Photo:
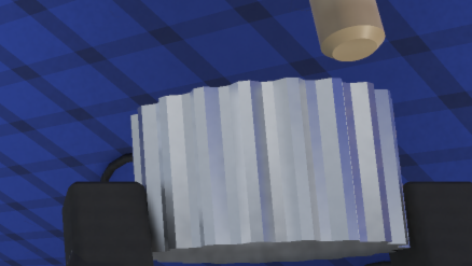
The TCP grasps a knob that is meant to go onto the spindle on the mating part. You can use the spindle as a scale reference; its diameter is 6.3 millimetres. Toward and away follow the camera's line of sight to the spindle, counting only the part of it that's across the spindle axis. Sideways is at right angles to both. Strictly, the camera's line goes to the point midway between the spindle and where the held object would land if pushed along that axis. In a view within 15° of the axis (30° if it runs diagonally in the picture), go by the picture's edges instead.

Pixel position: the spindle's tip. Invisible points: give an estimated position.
[354, 50]
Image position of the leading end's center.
[256, 110]
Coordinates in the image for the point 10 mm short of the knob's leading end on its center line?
[264, 206]
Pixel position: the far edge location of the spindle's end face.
[355, 60]
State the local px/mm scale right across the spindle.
10.5
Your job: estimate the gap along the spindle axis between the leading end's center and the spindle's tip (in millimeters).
6.1 mm
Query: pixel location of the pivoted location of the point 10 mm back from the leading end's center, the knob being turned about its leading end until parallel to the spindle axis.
[272, 198]
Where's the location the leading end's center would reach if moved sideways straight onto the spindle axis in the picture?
[367, 99]
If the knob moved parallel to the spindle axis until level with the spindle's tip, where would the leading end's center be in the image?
[246, 61]
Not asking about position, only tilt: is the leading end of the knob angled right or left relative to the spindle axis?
right
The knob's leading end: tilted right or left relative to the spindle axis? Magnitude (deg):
right, 6 degrees
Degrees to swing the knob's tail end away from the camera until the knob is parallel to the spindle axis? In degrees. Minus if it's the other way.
-15
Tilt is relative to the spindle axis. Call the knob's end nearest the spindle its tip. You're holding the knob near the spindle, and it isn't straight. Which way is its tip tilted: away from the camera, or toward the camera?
toward
